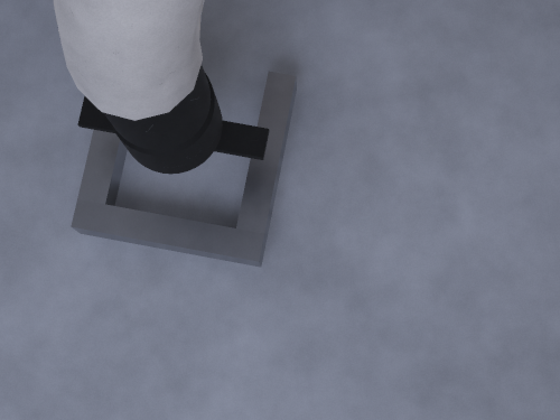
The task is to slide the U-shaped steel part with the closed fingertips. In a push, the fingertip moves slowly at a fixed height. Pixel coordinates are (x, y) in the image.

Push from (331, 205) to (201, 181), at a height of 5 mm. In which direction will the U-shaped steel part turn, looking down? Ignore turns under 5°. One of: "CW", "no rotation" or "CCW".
no rotation
